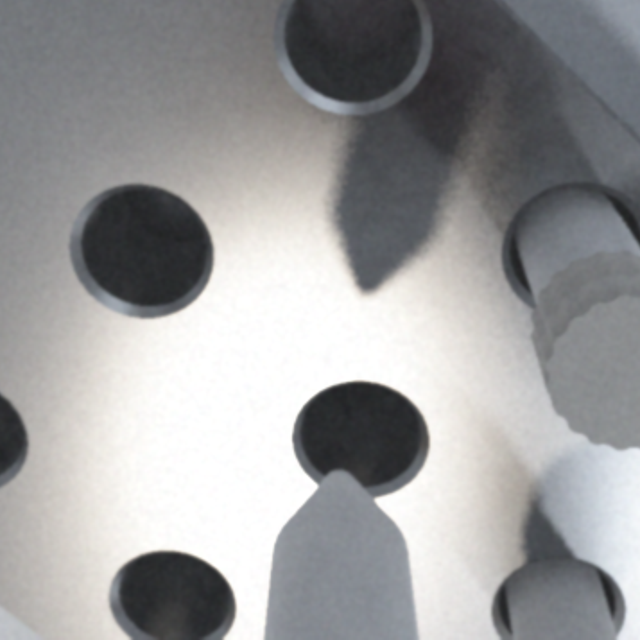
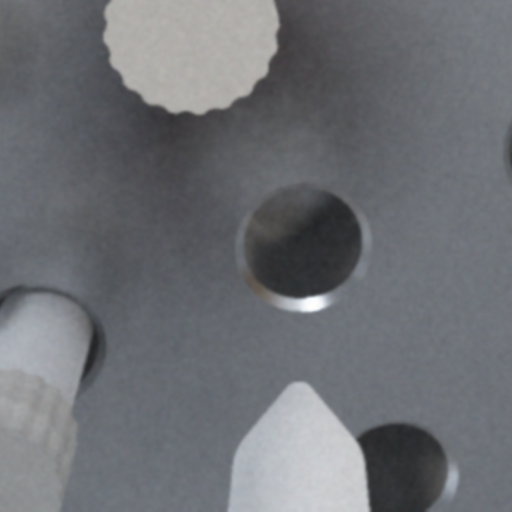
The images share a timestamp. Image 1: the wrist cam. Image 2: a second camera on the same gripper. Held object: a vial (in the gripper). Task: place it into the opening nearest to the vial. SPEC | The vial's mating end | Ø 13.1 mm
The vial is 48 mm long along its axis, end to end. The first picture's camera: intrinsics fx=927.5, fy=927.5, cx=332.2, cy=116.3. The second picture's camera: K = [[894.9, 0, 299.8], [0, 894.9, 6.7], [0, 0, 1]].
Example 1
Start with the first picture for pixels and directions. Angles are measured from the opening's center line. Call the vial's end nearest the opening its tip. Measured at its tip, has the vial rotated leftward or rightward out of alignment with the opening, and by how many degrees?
Leftward, 3°
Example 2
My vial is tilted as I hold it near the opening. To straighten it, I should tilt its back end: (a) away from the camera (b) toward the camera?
a
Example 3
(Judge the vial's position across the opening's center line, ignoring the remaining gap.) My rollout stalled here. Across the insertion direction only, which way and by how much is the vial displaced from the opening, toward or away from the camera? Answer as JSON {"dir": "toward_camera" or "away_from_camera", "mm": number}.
{"dir": "toward_camera", "mm": 8.2}
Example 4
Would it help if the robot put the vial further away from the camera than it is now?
Yes
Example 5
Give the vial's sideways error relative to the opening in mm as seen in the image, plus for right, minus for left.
-2.2 mm
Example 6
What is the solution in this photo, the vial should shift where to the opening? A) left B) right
B
